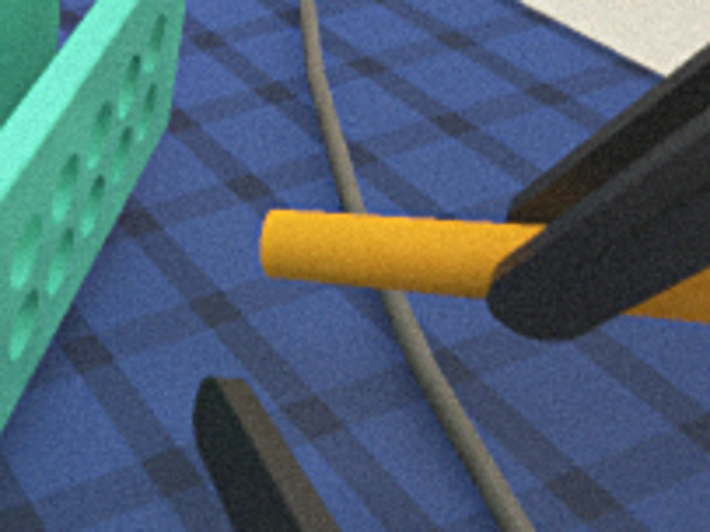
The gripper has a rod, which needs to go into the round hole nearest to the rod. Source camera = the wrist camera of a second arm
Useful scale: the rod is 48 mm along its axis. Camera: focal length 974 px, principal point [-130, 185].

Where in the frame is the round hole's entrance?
[92, 206]
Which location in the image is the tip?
[271, 243]
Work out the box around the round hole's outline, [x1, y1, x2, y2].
[81, 174, 104, 237]
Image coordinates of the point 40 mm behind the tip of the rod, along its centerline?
[648, 274]
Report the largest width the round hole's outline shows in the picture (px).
66 px
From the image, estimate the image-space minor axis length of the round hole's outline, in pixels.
14 px
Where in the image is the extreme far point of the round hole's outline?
[99, 207]
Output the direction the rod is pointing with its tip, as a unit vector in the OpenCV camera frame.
[-0.77, -0.05, 0.64]
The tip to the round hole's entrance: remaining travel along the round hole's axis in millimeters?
25 mm
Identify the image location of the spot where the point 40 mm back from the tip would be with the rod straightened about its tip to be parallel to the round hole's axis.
[623, 339]
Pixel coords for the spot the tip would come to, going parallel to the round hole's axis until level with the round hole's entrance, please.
[93, 194]
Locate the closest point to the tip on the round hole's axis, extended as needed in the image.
[269, 255]
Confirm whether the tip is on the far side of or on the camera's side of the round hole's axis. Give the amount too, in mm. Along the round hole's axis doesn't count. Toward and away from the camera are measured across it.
Unclear from this view: somewhere between 11 mm to the camera's side and 0 mm. A closer look or another angle would help.
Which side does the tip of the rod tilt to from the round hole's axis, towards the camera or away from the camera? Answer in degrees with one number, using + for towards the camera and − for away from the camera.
-15
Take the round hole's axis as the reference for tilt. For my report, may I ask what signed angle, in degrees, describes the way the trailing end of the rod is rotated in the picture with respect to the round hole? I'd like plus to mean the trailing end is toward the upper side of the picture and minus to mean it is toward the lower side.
+11°
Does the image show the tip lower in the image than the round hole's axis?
no
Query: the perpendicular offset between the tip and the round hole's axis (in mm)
3 mm
